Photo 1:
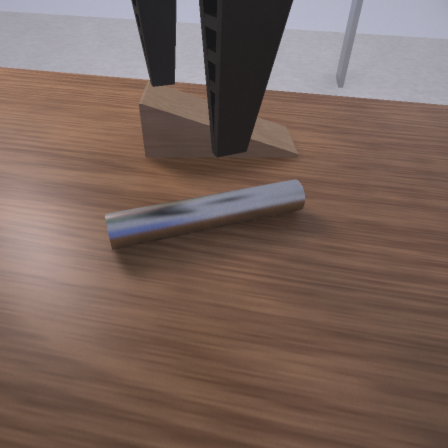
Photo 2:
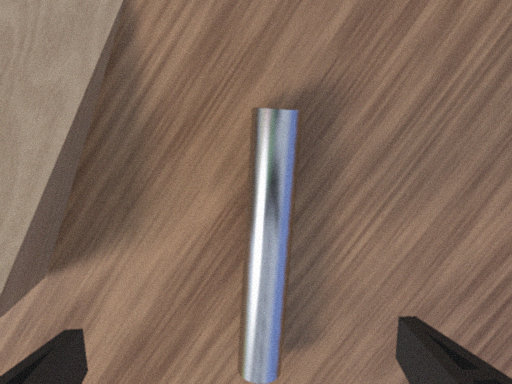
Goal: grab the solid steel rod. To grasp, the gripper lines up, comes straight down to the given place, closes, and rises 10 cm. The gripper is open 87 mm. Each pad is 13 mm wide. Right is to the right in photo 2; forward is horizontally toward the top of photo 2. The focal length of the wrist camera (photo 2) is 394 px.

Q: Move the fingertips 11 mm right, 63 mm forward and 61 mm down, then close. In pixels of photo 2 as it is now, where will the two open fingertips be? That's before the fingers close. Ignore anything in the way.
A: [157, 112] and [377, 108]

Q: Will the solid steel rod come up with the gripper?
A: Yes.

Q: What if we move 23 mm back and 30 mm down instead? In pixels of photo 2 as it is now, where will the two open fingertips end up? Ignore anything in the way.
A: [122, 354] and [360, 344]

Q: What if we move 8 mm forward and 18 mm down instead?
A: [104, 292] and [377, 283]

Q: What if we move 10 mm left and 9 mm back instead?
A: [51, 379] and [360, 366]
